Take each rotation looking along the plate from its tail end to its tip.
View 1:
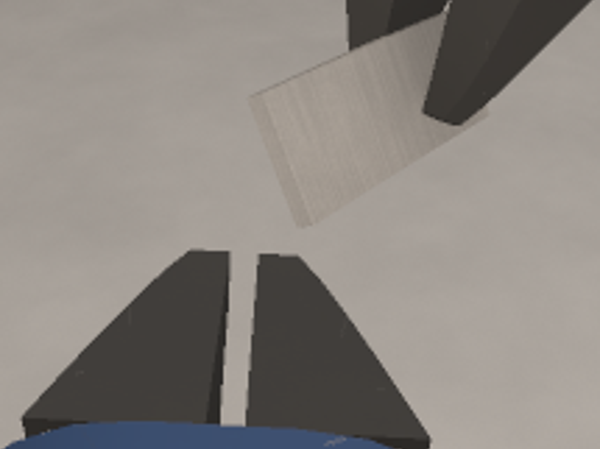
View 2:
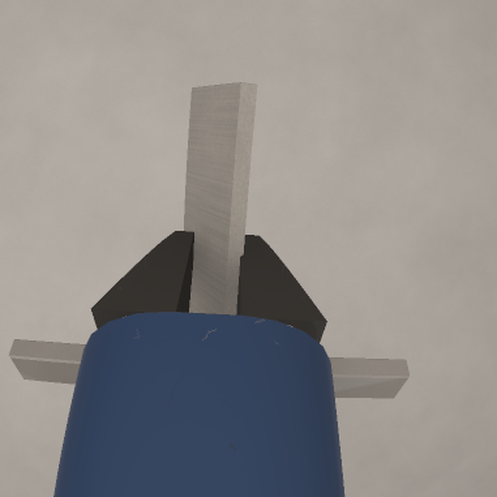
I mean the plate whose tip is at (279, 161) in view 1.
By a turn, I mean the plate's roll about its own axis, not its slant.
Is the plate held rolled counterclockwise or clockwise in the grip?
clockwise
